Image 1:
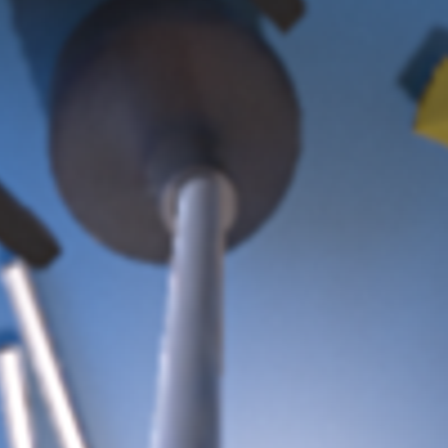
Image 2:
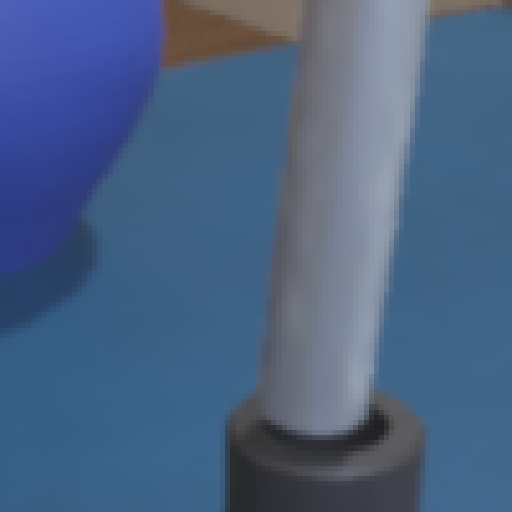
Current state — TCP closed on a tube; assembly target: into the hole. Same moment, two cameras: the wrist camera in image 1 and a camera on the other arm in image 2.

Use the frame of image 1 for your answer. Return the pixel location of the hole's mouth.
[199, 207]
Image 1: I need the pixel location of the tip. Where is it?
[201, 200]
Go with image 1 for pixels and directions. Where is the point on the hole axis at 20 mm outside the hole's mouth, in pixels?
[210, 237]
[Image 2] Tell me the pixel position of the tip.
[310, 403]
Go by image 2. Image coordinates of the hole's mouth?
[326, 423]
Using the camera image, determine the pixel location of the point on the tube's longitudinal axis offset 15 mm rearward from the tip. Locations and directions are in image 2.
[339, 195]
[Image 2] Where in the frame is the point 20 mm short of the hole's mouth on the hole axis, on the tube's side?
[341, 135]
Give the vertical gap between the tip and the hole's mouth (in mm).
2
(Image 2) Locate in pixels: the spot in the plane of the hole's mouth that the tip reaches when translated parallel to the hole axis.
[309, 429]
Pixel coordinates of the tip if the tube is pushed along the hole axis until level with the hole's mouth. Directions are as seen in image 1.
[200, 198]
